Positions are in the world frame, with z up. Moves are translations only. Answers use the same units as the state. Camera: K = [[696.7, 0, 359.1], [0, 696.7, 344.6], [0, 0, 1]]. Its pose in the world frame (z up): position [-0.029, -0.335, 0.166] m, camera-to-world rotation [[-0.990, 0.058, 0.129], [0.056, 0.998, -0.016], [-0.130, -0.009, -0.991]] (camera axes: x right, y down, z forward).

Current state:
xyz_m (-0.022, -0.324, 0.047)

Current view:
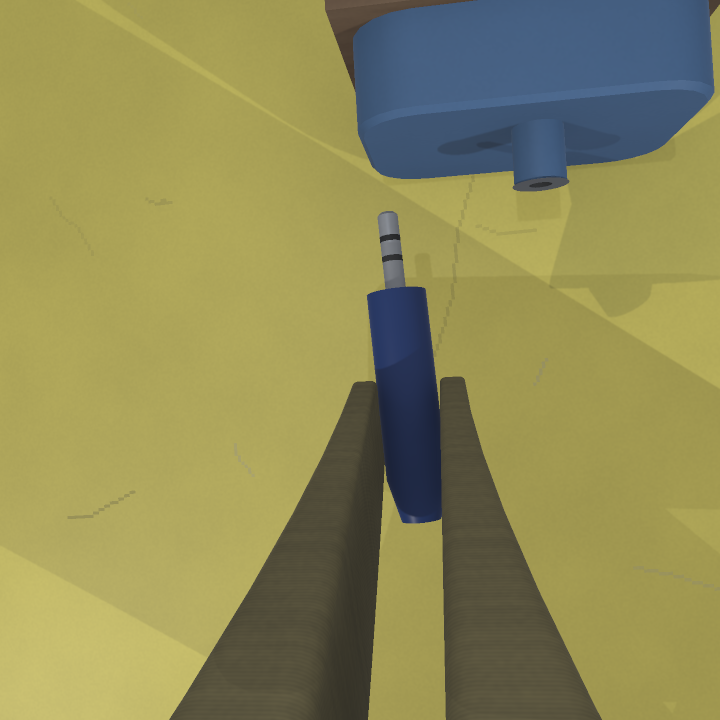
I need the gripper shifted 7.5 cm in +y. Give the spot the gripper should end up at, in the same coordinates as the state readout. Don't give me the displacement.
(-0.022, -0.249, 0.047)

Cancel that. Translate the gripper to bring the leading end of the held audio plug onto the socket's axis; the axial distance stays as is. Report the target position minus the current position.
(-0.028, 0.000, -0.013)
